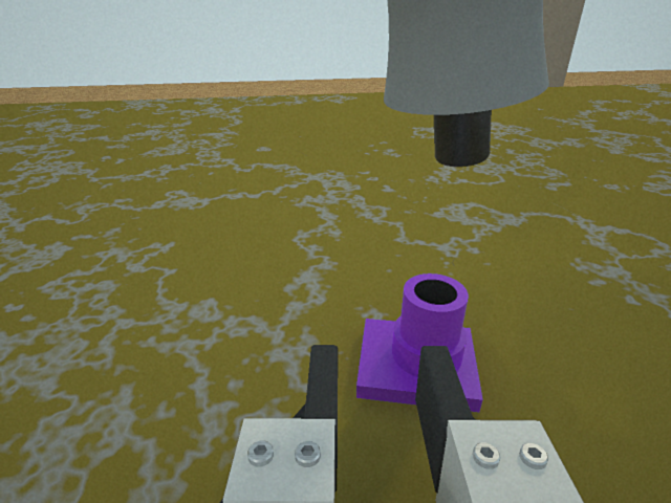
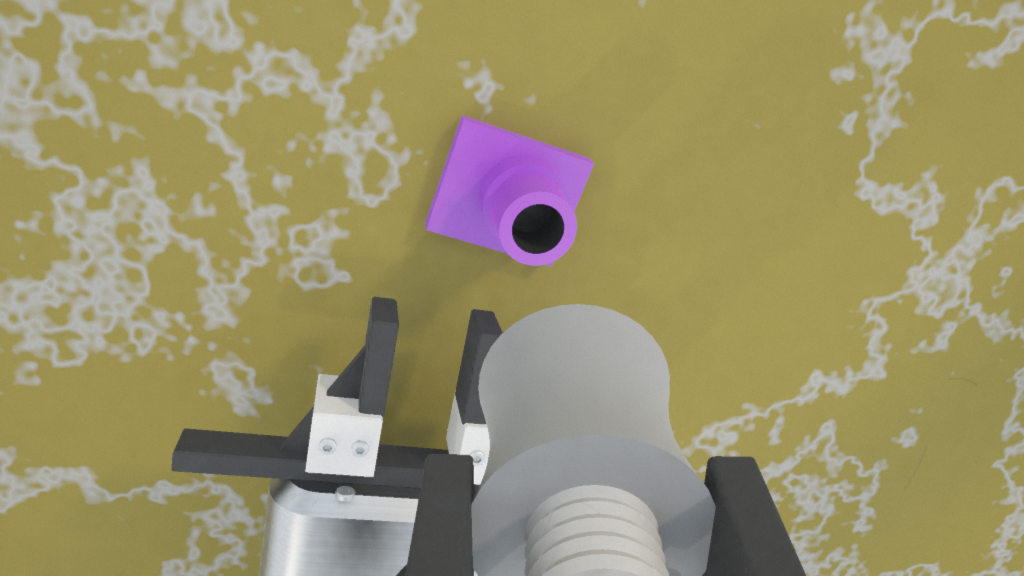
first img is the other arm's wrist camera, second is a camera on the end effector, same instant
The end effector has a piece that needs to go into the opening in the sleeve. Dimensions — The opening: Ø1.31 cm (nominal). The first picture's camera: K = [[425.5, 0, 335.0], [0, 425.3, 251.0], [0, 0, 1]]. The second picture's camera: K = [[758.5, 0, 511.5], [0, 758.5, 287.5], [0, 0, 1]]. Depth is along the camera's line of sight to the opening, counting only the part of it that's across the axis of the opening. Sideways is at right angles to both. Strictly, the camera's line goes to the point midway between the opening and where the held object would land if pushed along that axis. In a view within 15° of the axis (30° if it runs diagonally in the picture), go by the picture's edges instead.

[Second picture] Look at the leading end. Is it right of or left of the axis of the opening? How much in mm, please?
4.7 mm left

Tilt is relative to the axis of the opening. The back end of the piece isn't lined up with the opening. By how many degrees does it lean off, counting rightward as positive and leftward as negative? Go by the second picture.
-8°

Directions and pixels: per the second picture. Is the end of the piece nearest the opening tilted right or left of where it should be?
right

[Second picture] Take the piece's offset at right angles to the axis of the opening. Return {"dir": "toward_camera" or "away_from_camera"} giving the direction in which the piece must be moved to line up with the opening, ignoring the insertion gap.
{"dir": "toward_camera"}

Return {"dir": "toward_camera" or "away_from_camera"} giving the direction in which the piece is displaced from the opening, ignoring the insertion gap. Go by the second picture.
{"dir": "away_from_camera"}

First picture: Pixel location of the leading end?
(461, 156)

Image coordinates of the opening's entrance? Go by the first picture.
(435, 291)

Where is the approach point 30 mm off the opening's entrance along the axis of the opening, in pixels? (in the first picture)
(448, 201)

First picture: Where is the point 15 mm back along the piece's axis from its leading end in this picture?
(461, 91)

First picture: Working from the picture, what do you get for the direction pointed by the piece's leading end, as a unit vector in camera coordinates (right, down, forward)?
[0.16, 0.82, 0.54]

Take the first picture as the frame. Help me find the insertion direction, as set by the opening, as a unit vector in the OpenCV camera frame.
[0.01, 0.85, 0.52]

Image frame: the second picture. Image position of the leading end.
(568, 346)

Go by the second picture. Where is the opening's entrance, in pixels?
(538, 229)

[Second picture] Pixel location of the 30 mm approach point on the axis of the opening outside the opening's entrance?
(563, 280)

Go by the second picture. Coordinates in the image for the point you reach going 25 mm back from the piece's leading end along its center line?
(577, 421)

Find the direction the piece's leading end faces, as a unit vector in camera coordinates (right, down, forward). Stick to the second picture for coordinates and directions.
[0.01, -0.43, 0.90]

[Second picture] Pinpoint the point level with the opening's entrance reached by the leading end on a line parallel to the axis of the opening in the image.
(529, 256)

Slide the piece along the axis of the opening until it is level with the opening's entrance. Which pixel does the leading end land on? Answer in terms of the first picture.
(438, 306)
